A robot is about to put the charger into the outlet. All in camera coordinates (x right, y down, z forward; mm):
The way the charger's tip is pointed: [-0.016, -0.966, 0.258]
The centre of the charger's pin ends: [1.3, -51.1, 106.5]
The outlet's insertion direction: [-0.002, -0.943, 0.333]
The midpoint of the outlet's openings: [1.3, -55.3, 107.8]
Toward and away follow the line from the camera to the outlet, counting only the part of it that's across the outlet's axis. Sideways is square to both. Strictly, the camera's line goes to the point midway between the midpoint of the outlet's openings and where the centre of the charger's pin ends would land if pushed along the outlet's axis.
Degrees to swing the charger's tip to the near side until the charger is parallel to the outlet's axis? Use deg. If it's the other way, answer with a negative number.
-4
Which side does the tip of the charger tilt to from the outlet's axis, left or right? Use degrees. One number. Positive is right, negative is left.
-1
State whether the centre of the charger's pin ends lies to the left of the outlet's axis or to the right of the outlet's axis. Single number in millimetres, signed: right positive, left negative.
0
